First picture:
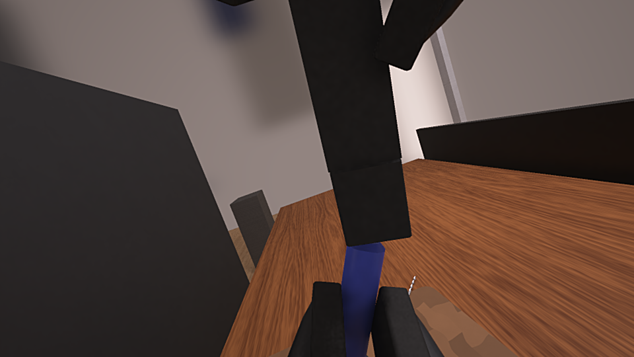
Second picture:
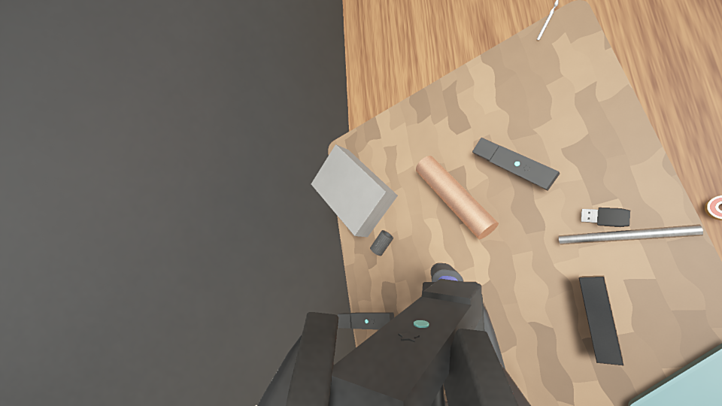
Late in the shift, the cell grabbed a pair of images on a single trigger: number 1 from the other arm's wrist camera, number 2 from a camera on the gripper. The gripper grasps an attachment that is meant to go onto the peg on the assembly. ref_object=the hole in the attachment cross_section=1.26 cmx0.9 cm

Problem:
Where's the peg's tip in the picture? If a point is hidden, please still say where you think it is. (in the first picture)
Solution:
(367, 239)
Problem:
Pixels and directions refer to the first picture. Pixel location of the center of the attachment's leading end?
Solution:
(375, 229)
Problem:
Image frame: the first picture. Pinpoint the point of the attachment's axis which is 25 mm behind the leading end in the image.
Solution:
(361, 152)
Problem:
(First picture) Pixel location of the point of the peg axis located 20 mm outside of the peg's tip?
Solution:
(377, 177)
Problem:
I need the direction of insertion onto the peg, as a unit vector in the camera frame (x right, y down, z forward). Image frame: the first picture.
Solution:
[-0.11, 0.97, 0.20]
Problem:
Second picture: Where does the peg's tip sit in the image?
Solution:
(454, 294)
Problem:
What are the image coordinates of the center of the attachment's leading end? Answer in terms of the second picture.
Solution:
(459, 297)
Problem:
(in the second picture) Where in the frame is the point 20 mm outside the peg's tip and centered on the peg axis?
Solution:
(458, 302)
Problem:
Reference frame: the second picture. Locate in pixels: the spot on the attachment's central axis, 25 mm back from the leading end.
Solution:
(443, 316)
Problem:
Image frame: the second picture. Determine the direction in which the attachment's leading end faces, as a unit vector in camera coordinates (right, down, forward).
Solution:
[0.52, -0.02, 0.85]
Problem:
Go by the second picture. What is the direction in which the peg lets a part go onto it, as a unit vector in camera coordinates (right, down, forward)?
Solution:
[0.21, 0.13, 0.97]
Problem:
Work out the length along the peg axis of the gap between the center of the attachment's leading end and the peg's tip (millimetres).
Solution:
4.1 mm
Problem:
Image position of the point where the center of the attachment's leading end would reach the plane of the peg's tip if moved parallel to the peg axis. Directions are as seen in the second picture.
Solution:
(458, 296)
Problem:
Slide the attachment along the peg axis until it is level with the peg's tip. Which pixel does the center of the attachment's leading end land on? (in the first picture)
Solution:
(373, 241)
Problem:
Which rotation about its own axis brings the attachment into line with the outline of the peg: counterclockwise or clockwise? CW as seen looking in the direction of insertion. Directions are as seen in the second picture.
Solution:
clockwise
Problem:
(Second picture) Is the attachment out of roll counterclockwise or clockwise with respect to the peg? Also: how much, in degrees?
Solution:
counterclockwise, 3.2 degrees
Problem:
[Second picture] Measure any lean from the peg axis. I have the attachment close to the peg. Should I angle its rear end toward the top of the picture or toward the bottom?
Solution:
Top
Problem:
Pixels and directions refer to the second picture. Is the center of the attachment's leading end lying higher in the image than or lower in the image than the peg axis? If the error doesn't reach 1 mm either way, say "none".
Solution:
none
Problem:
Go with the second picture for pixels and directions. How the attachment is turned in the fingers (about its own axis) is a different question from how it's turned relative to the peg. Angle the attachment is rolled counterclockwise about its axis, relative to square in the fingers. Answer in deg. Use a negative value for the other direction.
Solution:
9.1
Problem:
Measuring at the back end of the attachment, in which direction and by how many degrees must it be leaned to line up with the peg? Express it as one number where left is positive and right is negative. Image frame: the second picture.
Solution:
-19.4°
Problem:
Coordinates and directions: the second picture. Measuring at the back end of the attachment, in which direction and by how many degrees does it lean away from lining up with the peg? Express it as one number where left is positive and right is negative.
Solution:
+19.4°
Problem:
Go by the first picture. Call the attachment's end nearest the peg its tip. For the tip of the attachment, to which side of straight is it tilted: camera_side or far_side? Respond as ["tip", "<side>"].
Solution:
["tip", "far_side"]
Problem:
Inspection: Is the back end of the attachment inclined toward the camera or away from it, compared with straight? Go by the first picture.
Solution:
The back end is inclined 12.0° toward the camera.
